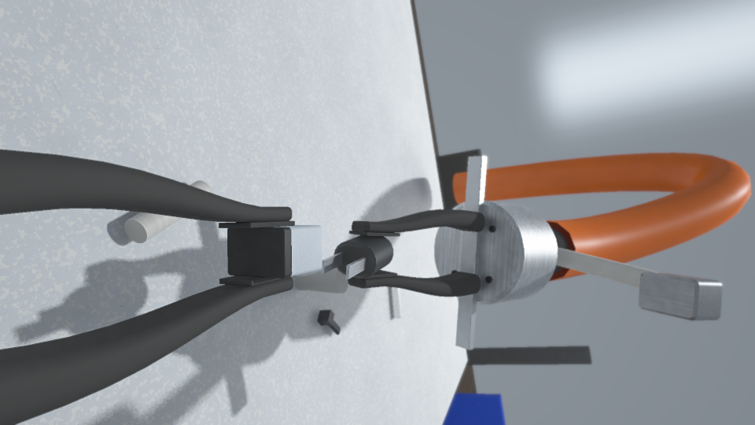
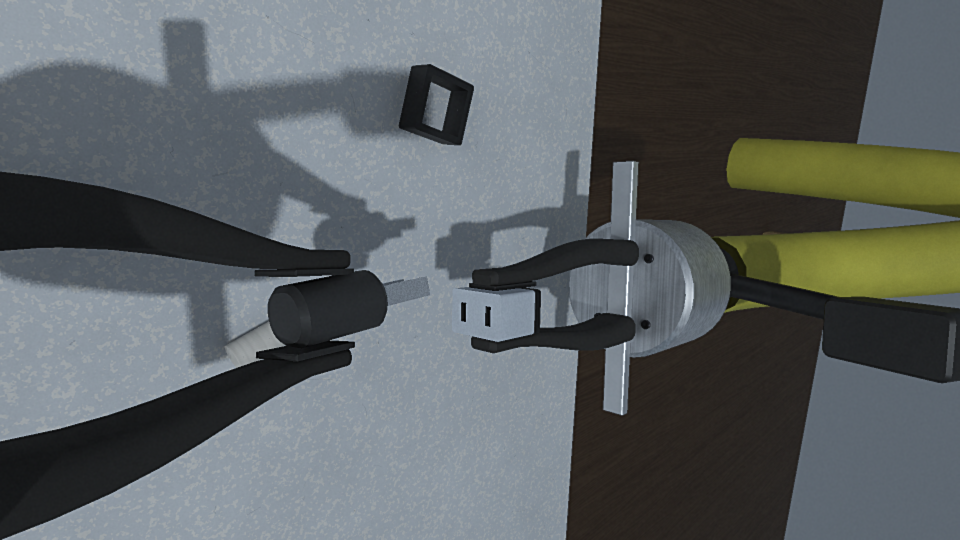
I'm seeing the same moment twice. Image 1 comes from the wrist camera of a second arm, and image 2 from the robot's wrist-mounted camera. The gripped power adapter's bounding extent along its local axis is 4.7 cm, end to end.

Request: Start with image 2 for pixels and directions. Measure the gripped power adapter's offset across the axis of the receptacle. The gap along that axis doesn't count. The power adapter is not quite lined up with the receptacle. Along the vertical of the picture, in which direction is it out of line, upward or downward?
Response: Upward
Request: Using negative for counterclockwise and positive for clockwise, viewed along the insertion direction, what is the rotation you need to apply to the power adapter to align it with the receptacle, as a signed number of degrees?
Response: +10°
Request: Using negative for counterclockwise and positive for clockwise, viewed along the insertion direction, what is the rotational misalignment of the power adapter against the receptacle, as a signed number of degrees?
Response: -10°
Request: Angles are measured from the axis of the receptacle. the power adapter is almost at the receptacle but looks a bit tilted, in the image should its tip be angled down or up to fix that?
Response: its tip should be angled down.
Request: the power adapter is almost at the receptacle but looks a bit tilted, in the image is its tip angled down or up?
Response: its tip is angled up.
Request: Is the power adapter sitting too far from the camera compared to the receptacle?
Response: No
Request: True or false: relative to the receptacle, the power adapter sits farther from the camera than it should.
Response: False
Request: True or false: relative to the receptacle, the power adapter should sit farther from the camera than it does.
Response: True
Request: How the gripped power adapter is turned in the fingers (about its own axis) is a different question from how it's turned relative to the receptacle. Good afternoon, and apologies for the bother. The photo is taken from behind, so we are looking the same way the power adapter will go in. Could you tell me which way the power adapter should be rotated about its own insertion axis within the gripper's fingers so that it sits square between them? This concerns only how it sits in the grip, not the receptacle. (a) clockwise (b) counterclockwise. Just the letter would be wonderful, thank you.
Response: a
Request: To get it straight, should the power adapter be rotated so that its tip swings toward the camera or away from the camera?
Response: Away from the camera
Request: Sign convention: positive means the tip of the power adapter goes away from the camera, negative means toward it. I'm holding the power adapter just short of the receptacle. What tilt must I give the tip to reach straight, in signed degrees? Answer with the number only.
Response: 3
